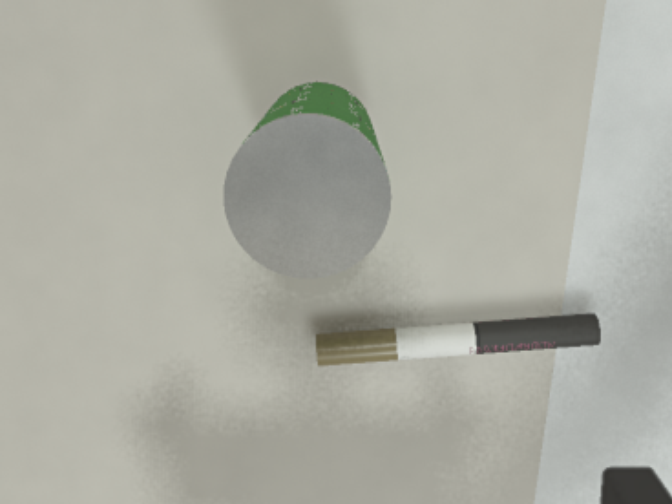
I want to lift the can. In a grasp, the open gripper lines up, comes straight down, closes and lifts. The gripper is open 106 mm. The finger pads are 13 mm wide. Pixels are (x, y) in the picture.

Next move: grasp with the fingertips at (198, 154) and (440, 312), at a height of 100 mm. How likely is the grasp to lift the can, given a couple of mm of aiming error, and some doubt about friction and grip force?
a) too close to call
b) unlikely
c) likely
a
